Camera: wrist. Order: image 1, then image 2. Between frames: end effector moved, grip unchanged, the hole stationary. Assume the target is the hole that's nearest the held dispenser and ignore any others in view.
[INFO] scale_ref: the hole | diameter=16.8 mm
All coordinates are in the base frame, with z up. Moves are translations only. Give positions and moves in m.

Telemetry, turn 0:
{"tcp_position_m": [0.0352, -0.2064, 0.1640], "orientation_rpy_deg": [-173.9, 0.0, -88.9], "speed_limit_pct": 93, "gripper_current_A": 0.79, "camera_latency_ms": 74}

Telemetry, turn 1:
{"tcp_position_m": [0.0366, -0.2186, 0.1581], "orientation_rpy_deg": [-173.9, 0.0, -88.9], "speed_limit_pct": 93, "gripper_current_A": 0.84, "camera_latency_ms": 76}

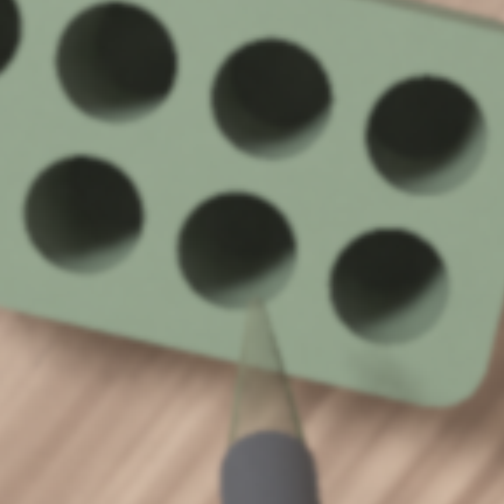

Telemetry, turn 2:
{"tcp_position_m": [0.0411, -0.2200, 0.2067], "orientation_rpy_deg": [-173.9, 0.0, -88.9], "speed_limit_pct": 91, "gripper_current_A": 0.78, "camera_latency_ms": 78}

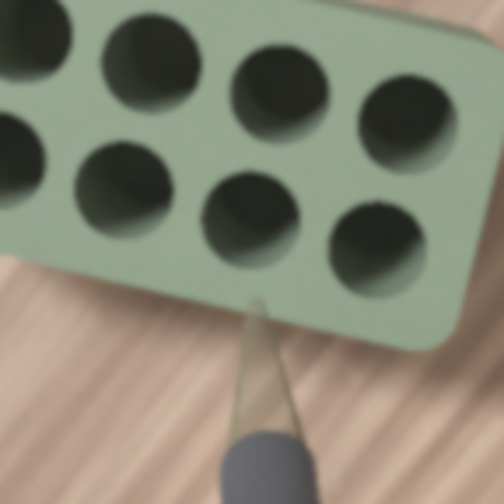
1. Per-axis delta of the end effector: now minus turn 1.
[0.0045, -0.0014, 0.0486]

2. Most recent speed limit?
91%
